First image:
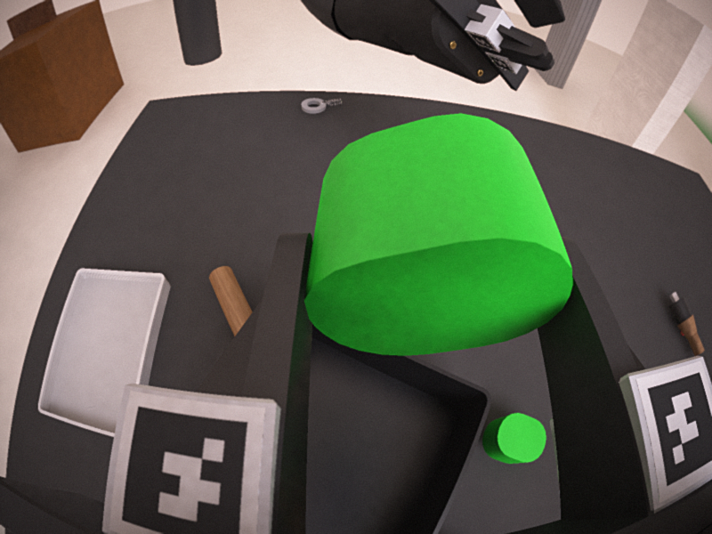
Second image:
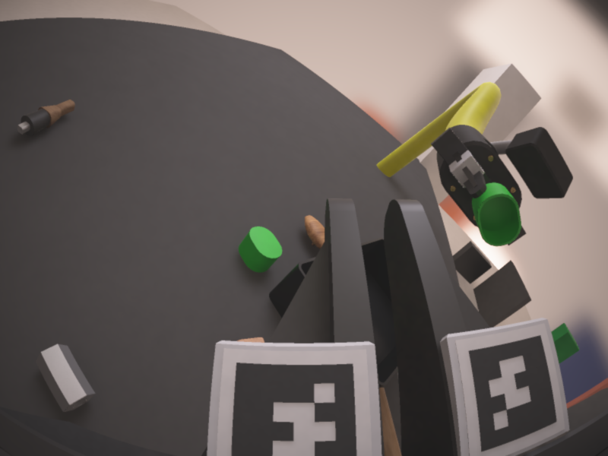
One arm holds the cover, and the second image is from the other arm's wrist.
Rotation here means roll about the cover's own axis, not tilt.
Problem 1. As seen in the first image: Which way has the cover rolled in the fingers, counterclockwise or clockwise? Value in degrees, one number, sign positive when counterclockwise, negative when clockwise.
23

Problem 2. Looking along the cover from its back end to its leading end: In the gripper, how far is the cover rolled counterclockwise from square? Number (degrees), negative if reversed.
23
